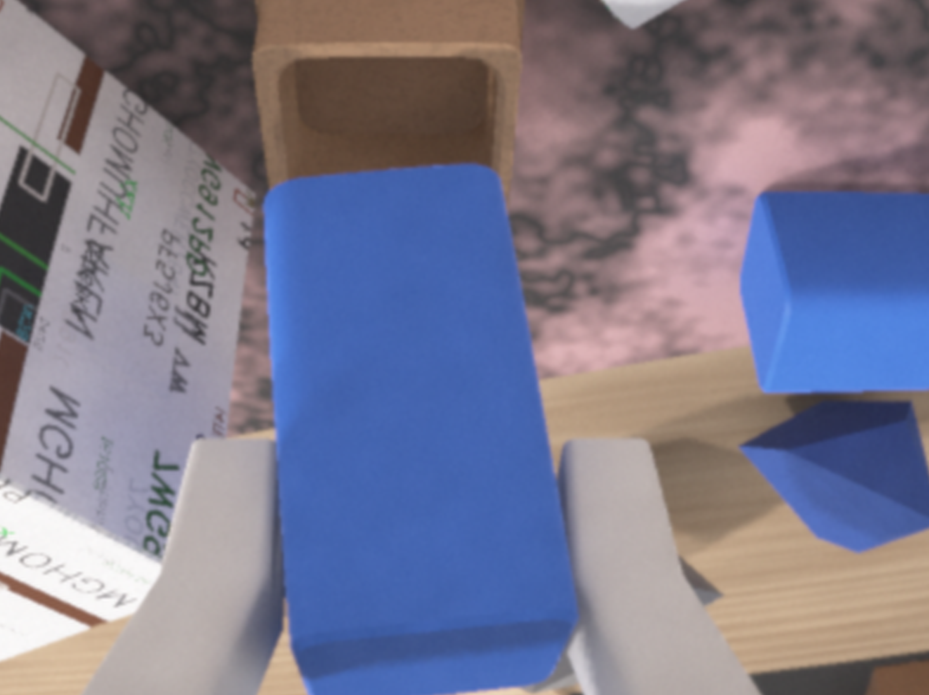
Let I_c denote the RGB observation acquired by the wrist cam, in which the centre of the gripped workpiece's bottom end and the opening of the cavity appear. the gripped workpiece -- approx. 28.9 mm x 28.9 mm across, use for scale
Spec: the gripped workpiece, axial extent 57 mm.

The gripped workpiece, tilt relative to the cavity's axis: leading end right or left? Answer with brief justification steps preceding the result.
Leading end at [384, 238]
50 mm back along its center line: [427, 610]
If it were straight, that would be at [375, 592]
The difference has a component of 53.5 px right
At about 9.41 px/mm, that's 53.5 / 9.41 = 5.7 mm
Its rear end leans asin(5.7 / 50) = 7° that way, so its leading end points left
Final answer: Left
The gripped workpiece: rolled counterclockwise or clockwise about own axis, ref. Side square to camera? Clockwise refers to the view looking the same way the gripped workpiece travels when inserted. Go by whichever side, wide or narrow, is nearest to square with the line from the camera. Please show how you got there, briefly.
Across its leading end, its midline runs from [278, 248] to [489, 229]
Square to the camera, that would run from [279, 251] to [489, 226]
So it's rolled about 3° clockwise
Final answer: Clockwise
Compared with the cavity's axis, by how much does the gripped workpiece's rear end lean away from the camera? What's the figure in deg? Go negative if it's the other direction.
6
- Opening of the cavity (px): [388, 143]
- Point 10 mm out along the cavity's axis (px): [387, 192]
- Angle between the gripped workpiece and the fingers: 9°
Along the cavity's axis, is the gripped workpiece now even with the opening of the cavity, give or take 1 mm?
No
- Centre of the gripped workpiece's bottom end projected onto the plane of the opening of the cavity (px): [387, 138]
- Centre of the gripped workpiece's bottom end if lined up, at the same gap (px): [385, 244]
